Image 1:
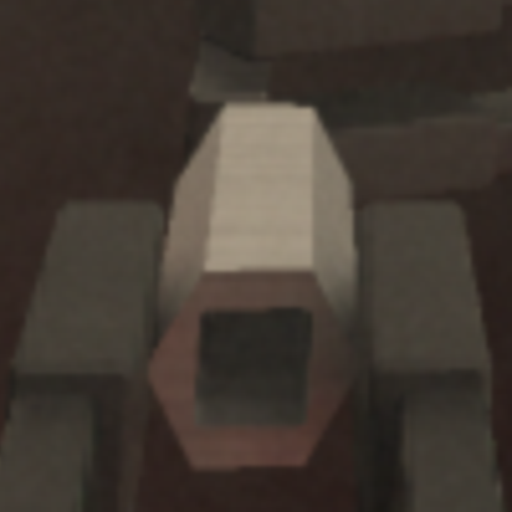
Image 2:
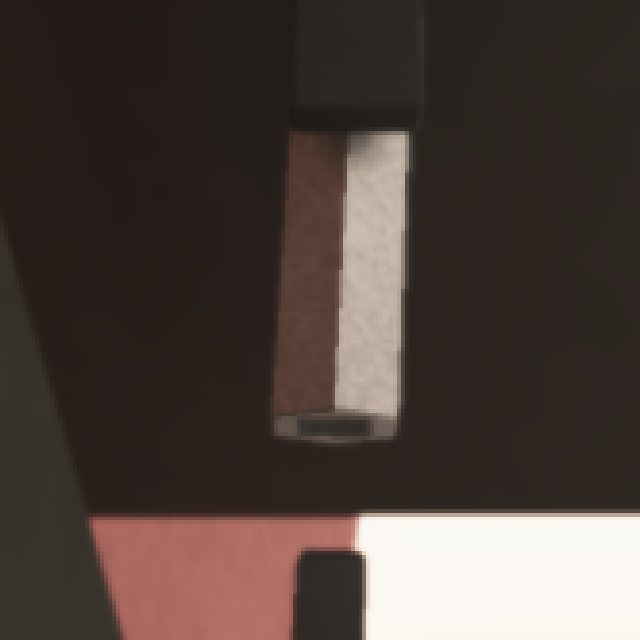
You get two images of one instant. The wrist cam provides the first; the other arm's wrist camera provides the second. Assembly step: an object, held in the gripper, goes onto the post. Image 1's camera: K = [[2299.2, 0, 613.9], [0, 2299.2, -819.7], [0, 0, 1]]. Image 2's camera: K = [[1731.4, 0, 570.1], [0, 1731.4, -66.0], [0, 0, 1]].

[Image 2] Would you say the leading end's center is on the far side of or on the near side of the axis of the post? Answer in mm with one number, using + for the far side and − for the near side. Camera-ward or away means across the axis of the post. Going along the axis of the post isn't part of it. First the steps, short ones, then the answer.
Image 2: leading end at (334, 427), post at (332, 555)
Image 1: leading end at (264, 182), post at (226, 135)
Let g be the gap along the axis, d the offset away from image 2's camera, and s the offset to the right in image 2
s ≈ -0.4 mm
In image 2 it looks 10.9 mm out along the axis: 0.99 g - 0.17 d = 10.9
In image 1 it looks 3.2 mm across the axis (right is positive): -1.0 d - 0.06 s = 3.2
Solving: g = 10.5 mm, d = -3.2 mm
Answer: -3.2
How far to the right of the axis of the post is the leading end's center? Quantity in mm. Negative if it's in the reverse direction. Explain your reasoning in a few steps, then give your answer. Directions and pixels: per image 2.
Leading end at (334, 427), post at (332, 555)
Gap along the axis ≈ 10.5 mm
Pushed straight on, it lands at (328, 548)
Its miss has a component of 5.0 px left
Scale that way ≈ 11.41 px/mm
Offset = 5.0 / 11.41 = 0.4 mm
Answer: -0.4
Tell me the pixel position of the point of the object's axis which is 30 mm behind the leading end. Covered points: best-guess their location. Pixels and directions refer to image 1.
(255, 332)
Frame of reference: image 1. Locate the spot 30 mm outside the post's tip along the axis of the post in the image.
(211, 266)
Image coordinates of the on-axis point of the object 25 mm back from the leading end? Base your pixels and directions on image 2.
(347, 169)
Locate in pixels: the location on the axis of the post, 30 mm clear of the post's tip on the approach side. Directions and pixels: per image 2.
(348, 234)
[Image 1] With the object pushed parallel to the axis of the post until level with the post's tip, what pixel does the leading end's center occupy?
(266, 141)
